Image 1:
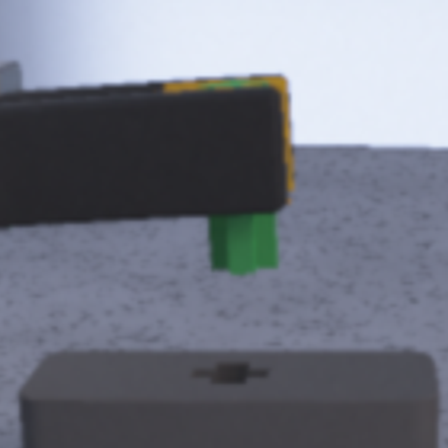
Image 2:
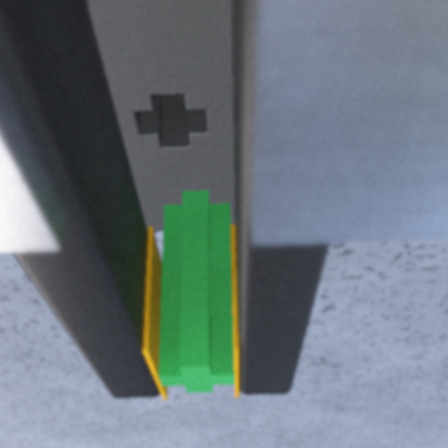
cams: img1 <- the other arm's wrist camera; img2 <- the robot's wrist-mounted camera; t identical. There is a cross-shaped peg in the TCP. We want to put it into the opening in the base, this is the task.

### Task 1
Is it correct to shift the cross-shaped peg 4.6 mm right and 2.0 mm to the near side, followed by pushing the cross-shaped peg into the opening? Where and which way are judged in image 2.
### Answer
Not yet. That move goes the wrong way. Swing the cross-shaped peg's rear end 2° to the far side, pivoting on its leading end. Shift the cross-shaped peg 4.6 mm left and 2.0 mm to the near side. Then slide it straight in.
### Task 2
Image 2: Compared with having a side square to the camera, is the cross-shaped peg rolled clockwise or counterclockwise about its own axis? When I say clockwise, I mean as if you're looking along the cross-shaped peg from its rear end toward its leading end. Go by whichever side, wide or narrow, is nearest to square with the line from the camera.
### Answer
Counterclockwise
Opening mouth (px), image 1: [230, 372]
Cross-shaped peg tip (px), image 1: [245, 266]
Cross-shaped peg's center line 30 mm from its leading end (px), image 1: [233, 85]
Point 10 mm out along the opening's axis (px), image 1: [228, 313]
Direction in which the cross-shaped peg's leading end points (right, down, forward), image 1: [0.07, 0.95, 0.29]
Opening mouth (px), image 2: [171, 123]
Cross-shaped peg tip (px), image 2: [198, 212]
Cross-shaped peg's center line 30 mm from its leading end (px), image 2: [197, 378]
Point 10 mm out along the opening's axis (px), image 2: [171, 169]
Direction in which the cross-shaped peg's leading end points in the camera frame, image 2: [-0.02, -0.92, 0.39]
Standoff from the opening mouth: 16.8 mm
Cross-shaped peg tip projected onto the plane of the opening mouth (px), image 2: [197, 132]
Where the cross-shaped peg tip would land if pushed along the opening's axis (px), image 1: [247, 364]
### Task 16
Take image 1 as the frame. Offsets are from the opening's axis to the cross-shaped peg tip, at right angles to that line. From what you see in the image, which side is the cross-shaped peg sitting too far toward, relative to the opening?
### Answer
The right
